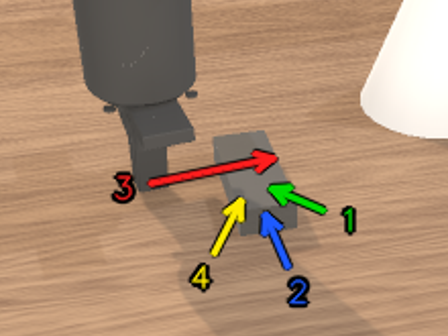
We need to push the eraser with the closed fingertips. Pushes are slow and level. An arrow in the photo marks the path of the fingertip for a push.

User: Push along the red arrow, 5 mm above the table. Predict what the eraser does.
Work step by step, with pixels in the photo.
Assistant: The push goes from (151, 183) to (272, 158).
In the photo, it goes mostly right.
The center of mass is at (253, 180).
The push's line passes above the center of mass.
Pushing right, above the center of mass, turns it clockwise.
Answer: It slides, and turns clockwise by about 50° (seen from above).
